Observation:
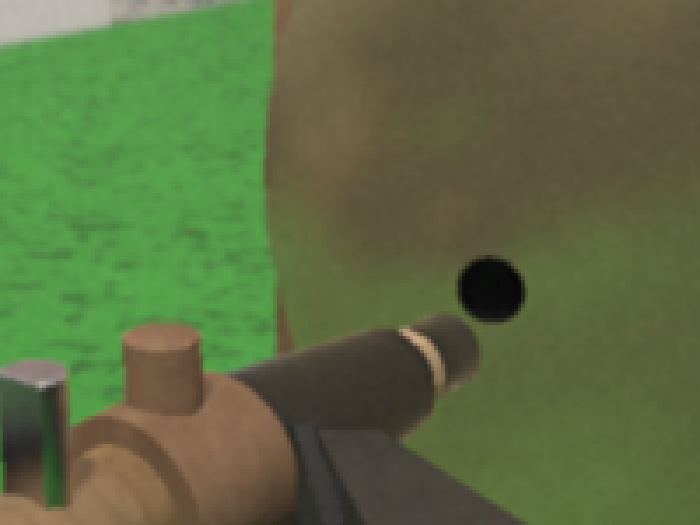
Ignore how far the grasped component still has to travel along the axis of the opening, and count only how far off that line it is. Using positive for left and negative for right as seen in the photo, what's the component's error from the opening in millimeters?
+1.7 mm
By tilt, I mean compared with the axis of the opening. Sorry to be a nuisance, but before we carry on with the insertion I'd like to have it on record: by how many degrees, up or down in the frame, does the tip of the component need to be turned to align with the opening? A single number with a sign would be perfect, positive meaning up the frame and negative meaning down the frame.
-5°
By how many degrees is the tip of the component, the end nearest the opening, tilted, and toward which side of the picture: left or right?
27° to the right
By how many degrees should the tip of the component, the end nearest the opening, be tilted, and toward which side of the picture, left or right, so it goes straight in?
27° to the left
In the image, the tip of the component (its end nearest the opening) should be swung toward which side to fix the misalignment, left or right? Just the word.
left
